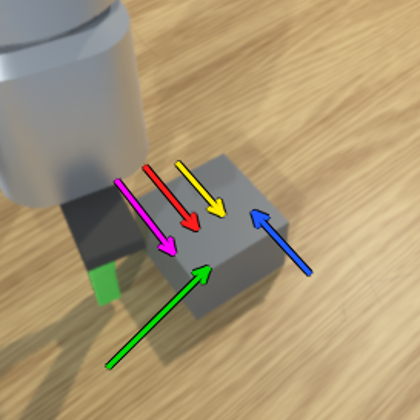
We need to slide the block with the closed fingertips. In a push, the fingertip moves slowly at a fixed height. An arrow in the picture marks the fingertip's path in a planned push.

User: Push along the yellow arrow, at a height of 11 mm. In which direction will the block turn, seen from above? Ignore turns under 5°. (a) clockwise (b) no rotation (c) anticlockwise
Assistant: a
